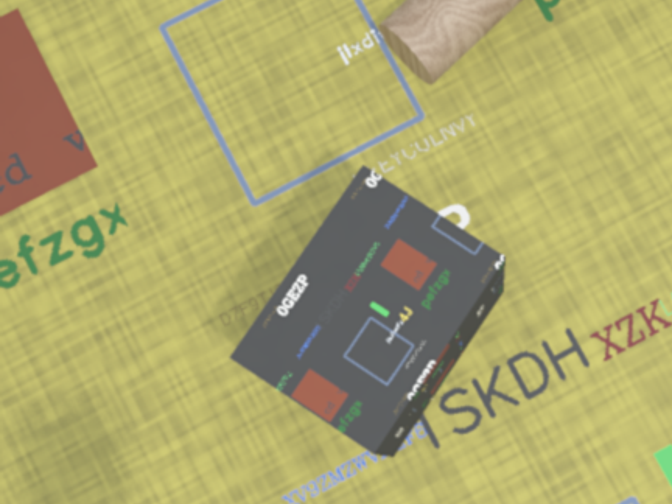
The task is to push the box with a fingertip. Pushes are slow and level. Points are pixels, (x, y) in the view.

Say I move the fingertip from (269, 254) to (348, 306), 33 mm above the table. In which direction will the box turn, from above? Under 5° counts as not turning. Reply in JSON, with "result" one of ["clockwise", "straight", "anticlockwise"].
{"result": "straight"}
